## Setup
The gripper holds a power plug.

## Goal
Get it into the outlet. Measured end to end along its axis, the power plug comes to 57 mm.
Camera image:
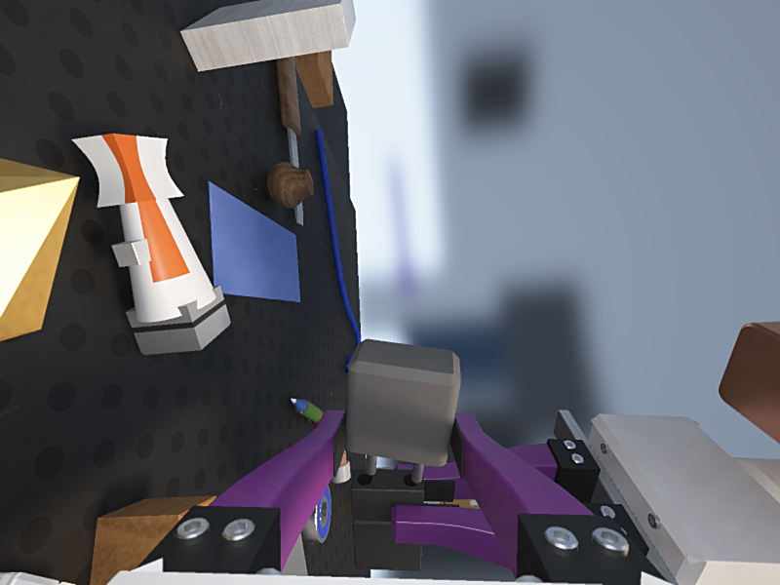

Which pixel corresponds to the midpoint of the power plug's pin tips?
[393, 475]
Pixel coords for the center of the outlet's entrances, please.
[387, 479]
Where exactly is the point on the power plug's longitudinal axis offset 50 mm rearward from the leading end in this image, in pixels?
[404, 373]
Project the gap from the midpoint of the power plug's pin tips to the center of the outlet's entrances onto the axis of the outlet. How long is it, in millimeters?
1.8 mm
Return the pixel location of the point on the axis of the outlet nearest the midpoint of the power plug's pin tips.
[387, 475]
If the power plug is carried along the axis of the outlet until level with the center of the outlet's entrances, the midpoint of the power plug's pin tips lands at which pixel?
[393, 478]
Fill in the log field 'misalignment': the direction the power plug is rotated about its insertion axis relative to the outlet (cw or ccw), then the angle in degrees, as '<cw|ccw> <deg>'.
cw 6.4
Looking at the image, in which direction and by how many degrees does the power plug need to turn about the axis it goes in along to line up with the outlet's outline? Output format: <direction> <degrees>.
counterclockwise 6.4
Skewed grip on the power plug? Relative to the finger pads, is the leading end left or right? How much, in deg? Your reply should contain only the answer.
Left, 4.6 degrees
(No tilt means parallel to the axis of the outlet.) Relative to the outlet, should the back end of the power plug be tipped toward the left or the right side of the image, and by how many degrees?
Toward the left side, 4.6 degrees
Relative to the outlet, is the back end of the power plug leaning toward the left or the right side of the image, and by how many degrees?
Toward the right side, 4.6 degrees
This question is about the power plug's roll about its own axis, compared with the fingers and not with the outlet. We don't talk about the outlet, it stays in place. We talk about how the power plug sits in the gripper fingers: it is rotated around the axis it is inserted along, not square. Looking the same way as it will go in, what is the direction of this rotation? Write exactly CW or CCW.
CW
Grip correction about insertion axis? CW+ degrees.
-6.4°
